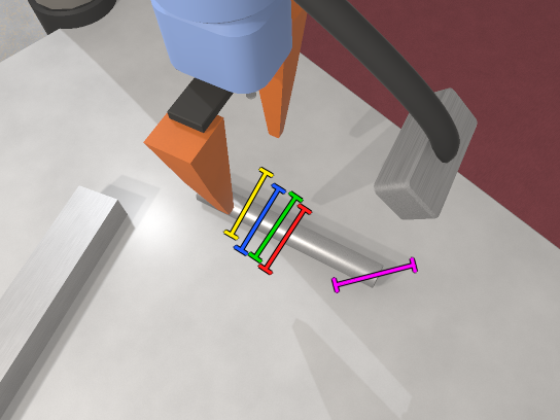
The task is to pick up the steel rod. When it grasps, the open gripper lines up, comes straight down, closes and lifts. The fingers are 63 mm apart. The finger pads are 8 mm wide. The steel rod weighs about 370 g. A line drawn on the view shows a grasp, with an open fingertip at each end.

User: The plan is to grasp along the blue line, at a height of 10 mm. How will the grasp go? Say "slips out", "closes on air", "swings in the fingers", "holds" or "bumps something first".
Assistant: holds
